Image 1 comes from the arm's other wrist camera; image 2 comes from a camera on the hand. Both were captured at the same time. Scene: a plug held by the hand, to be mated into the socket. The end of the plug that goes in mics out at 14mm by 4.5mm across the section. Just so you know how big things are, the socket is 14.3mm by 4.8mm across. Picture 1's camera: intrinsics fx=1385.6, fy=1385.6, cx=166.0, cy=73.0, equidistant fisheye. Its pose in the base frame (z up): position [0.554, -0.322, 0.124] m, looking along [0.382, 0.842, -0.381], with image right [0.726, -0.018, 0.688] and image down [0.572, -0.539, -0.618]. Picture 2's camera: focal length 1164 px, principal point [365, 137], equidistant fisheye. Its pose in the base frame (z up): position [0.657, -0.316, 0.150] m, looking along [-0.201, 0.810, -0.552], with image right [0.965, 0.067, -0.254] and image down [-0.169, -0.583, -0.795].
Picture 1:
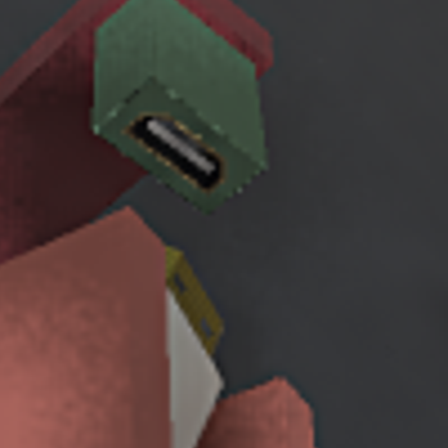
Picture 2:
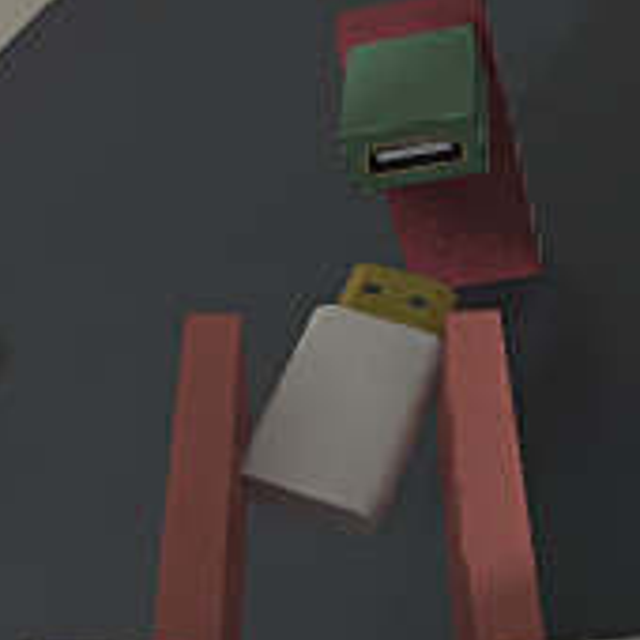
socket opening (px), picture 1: [180, 150]
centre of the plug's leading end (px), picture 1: [186, 292]
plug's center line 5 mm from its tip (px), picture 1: [174, 315]
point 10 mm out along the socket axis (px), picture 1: [183, 197]
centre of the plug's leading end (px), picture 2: [406, 281]
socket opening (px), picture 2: [414, 154]
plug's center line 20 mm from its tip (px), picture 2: [350, 405]
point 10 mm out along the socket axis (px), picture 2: [411, 196]
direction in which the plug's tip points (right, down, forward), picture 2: [0.36, -0.68, 0.64]
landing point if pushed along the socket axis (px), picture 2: [413, 154]
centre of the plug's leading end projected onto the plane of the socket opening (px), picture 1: [180, 150]
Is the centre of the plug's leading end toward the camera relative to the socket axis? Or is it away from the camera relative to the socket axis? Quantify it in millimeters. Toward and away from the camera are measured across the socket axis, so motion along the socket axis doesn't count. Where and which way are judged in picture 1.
0.0 mm
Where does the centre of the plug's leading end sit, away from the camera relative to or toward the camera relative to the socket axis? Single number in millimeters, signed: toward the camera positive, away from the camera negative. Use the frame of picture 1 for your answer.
0.0
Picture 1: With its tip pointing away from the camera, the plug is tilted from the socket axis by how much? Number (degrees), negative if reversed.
10
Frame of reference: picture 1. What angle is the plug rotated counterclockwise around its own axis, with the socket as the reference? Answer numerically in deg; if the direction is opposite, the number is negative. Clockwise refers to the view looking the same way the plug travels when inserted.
-15
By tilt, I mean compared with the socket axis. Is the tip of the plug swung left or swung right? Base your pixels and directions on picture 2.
It's swung right.
